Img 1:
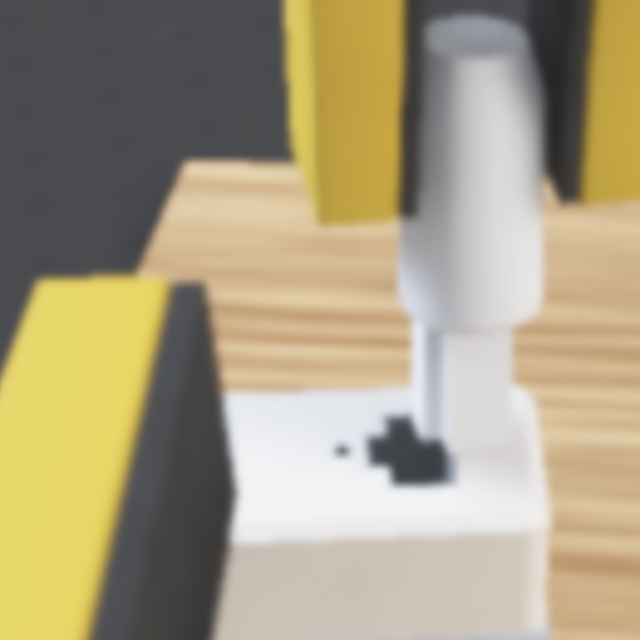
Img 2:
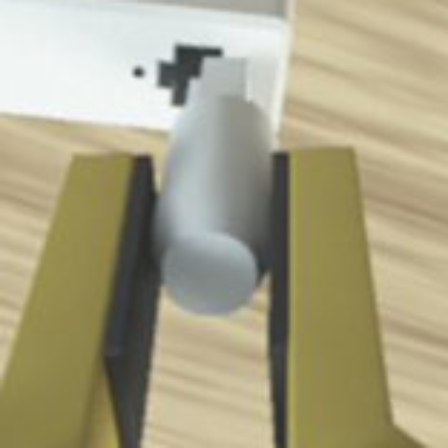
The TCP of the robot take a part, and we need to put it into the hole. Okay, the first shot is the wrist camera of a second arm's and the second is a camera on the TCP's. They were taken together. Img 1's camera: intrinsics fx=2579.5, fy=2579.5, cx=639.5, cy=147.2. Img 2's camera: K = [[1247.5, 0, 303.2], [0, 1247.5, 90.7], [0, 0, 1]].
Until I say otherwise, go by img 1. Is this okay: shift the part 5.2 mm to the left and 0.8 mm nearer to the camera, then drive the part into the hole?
No. Tilt the part's tail end 11° nearer to the camera, pivoting on its leading end. Twist it 9° clockwise, as seen from its tail end. Then make that move, and slide it straight in.

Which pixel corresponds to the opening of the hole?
(419, 450)

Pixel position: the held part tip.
(467, 425)

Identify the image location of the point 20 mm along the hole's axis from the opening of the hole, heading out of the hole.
(421, 305)

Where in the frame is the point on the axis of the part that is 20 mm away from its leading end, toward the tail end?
(470, 259)

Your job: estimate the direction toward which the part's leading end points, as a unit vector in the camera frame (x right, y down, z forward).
[-0.04, 0.92, 0.39]

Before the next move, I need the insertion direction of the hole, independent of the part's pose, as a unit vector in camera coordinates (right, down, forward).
[-0.06, 0.82, 0.56]

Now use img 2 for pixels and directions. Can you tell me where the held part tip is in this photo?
(229, 91)

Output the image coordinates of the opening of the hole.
(195, 77)

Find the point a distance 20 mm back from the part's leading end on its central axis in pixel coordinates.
(221, 162)

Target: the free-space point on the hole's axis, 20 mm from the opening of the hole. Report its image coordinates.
(181, 169)

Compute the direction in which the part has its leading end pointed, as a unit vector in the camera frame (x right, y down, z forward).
[0.00, -0.47, 0.88]

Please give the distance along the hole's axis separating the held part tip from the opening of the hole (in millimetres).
2.9

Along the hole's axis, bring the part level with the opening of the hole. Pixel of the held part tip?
(230, 79)

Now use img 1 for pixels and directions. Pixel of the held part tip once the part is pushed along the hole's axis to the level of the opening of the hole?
(467, 445)

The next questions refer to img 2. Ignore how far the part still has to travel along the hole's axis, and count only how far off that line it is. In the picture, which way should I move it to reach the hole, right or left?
left
